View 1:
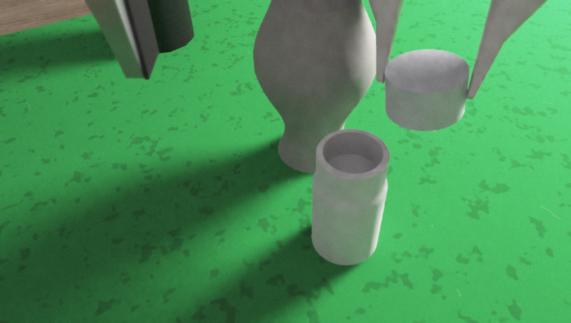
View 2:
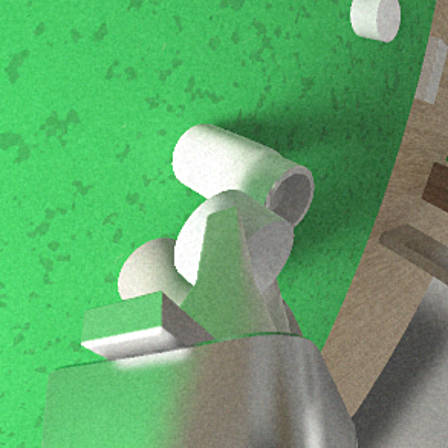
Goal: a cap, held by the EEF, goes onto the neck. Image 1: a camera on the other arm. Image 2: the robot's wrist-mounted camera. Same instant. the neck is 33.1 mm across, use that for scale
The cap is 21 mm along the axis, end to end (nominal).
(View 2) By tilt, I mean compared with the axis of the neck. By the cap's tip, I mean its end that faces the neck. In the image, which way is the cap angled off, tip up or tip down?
Tip up
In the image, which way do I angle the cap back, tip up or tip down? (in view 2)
Tip down
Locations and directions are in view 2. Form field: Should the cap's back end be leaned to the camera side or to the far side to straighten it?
The back end should be leaned 7° to the camera side.
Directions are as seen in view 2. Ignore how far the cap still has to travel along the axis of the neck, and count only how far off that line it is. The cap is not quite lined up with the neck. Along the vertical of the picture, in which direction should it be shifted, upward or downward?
Upward
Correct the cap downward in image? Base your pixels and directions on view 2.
No
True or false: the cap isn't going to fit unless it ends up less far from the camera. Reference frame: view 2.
False
